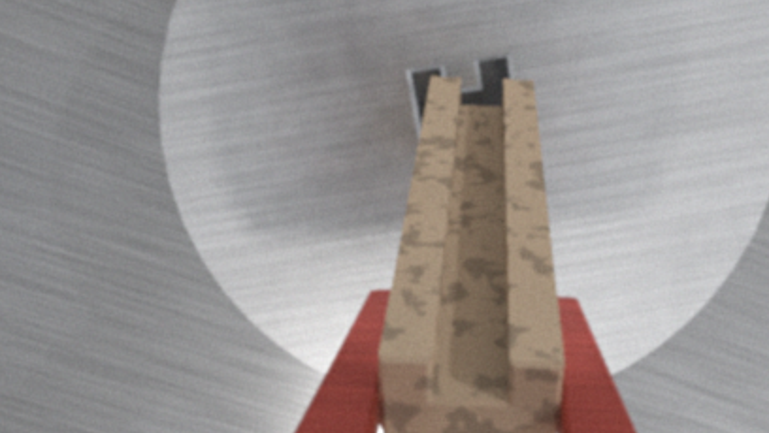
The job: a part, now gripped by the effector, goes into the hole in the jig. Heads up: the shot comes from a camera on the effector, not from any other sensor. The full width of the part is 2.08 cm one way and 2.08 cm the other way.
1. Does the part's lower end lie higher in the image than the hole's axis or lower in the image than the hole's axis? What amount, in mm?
lower, 0.9 mm
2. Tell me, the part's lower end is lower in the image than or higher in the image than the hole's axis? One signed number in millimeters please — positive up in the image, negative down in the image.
-0.9
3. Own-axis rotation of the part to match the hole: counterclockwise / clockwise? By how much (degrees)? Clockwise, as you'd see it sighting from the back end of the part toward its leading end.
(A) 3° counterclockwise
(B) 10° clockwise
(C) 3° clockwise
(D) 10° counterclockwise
D
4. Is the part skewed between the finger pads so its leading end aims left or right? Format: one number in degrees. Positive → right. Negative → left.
0
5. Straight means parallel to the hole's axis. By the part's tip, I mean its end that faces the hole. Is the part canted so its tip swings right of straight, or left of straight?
Right
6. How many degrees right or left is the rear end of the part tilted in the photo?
5° left.
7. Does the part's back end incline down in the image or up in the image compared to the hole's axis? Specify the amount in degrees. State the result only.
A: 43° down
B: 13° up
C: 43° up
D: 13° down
D
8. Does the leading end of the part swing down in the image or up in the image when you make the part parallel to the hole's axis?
down
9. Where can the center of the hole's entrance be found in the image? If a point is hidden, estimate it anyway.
(466, 113)
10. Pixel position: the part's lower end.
(480, 124)
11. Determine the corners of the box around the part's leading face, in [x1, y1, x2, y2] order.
[433, 78, 530, 167]
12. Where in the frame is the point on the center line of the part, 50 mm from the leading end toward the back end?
(475, 254)
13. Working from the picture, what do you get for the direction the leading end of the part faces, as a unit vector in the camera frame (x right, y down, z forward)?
[0.03, -0.51, 0.86]
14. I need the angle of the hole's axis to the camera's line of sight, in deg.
11°
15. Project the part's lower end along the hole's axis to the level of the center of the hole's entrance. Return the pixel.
(477, 116)
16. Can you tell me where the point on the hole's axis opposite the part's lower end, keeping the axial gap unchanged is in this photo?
(469, 120)
